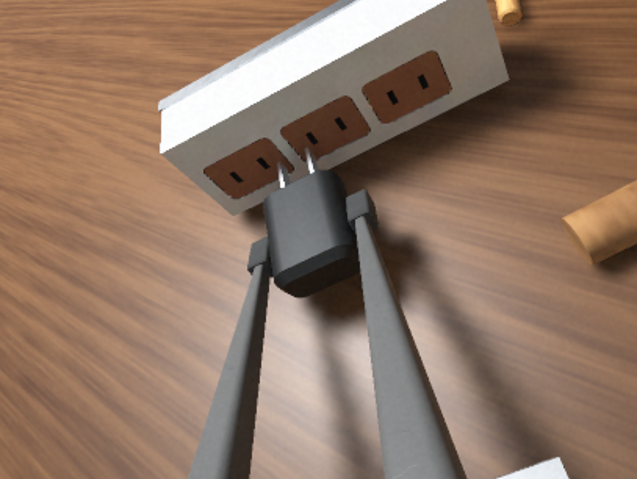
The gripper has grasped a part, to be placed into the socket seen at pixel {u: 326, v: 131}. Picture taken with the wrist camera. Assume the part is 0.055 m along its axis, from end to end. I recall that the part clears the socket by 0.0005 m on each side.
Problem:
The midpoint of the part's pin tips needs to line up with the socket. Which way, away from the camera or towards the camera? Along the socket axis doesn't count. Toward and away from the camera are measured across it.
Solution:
Towards
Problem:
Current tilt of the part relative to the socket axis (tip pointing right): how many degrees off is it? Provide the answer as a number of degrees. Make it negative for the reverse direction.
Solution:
0
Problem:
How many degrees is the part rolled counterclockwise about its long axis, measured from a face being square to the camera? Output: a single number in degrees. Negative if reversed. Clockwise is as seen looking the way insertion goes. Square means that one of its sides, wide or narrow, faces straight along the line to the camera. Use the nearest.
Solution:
21
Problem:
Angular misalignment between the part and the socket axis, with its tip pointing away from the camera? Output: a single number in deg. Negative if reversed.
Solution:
0
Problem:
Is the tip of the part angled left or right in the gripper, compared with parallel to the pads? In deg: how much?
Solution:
0°
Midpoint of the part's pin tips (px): (295, 158)
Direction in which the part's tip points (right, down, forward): [-0.20, -0.68, 0.71]
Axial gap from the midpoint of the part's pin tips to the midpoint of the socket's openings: 1.3 mm
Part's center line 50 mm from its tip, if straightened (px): (319, 265)
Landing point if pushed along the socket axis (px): (295, 156)
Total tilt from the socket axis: 0°
